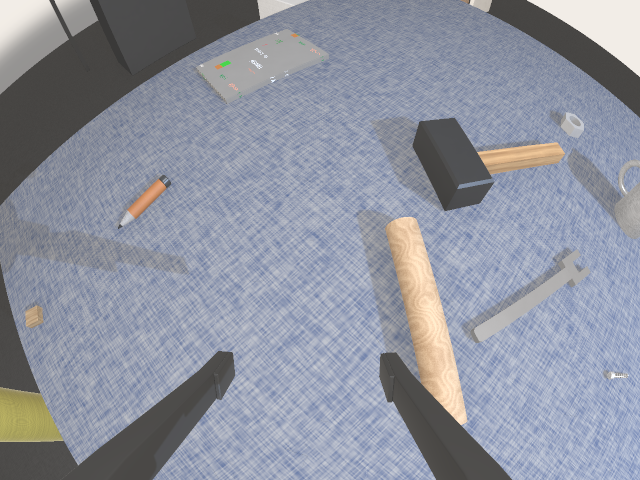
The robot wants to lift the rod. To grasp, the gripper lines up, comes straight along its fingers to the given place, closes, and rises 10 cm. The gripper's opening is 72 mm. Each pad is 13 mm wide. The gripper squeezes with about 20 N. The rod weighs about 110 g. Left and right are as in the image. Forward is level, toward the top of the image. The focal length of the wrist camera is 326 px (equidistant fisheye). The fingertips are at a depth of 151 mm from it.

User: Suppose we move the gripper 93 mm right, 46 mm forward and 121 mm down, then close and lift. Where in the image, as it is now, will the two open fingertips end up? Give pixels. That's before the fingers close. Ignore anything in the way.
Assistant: (379, 322) and (455, 318)

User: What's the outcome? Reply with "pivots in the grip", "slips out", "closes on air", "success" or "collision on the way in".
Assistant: success

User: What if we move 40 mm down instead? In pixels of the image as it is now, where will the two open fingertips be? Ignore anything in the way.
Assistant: (251, 369) and (369, 370)

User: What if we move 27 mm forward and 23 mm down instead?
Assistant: (247, 322) and (371, 322)

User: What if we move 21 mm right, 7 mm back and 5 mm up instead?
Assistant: (272, 379) and (423, 375)

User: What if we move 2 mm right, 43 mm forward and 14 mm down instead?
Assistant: (249, 291) and (375, 291)

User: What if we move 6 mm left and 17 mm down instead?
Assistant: (232, 365) and (363, 367)

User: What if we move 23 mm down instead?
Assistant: (245, 367) and (373, 368)

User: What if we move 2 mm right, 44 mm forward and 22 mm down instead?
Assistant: (252, 293) and (373, 292)

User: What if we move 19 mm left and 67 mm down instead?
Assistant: (233, 370) and (336, 373)
